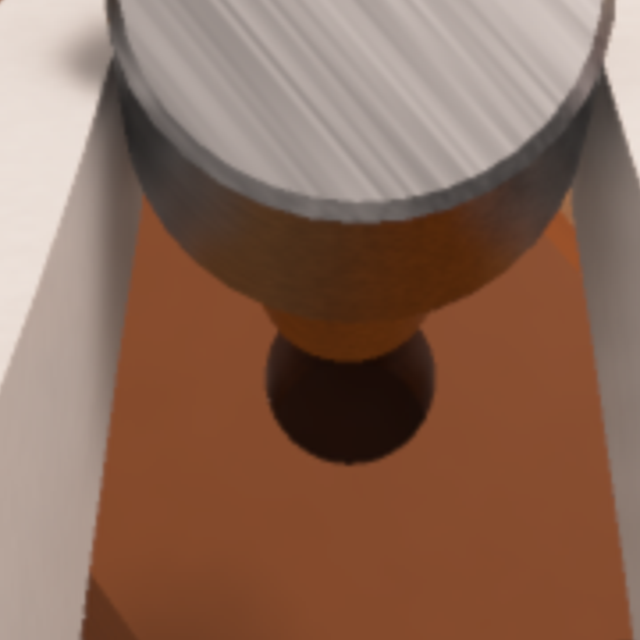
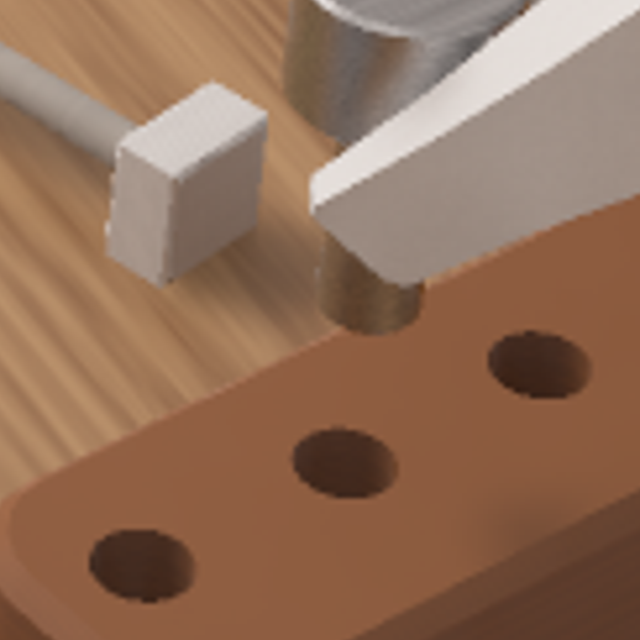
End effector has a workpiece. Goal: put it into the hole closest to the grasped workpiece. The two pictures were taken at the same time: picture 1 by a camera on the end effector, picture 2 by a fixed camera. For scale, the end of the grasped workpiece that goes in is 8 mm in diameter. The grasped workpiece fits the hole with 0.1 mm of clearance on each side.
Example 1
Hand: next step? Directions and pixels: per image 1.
It's lined up and straight, so push it straight in.
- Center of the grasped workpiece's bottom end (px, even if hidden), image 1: (347, 272)
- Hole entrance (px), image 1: (350, 376)
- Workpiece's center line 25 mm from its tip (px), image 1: (357, 53)
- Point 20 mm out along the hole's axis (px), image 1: (349, 243)
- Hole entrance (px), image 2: (345, 463)
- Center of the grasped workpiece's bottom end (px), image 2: (367, 308)
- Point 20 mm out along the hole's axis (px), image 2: (372, 268)
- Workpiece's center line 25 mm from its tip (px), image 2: (402, 48)
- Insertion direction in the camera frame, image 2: [0.02, 0.79, 0.62]
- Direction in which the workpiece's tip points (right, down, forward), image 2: [0.02, 0.80, 0.60]
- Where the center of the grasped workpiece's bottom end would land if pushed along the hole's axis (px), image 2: (345, 464)
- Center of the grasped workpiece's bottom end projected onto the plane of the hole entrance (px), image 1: (348, 376)
